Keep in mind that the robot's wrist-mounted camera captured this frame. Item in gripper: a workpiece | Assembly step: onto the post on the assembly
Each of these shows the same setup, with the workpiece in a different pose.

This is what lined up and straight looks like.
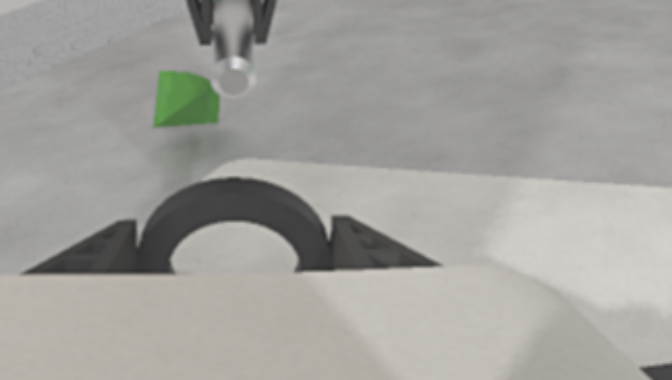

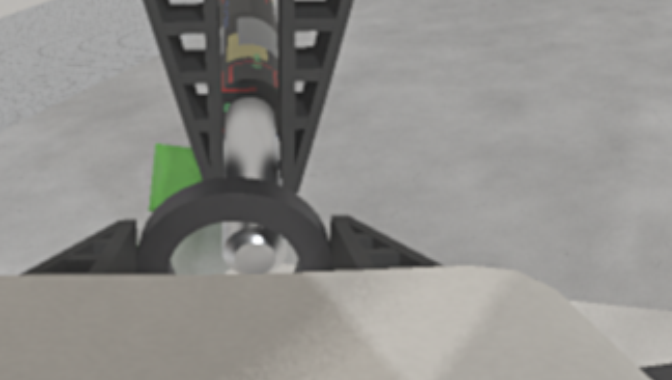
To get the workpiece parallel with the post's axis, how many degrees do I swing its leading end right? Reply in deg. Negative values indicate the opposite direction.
0
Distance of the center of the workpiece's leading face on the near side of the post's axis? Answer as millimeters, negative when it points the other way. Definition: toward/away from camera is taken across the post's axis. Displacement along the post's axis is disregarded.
2.0
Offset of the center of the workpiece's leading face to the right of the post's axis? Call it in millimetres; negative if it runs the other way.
-3.6
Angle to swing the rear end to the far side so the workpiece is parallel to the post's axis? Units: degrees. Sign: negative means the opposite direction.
0
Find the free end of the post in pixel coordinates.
(255, 259)
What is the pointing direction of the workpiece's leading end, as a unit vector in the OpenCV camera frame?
[0.02, -0.51, 0.86]

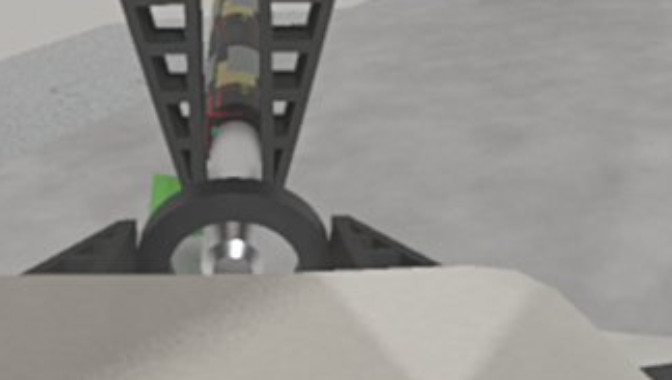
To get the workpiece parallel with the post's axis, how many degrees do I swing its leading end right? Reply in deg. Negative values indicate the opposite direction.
1
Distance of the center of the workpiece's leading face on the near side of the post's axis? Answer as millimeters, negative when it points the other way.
6.2
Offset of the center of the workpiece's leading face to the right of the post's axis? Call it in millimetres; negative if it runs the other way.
0.3
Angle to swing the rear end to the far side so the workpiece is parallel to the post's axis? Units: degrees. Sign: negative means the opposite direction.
-3
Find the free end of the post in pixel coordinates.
(232, 272)
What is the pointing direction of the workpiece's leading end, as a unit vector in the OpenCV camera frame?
[0.02, -0.51, 0.86]
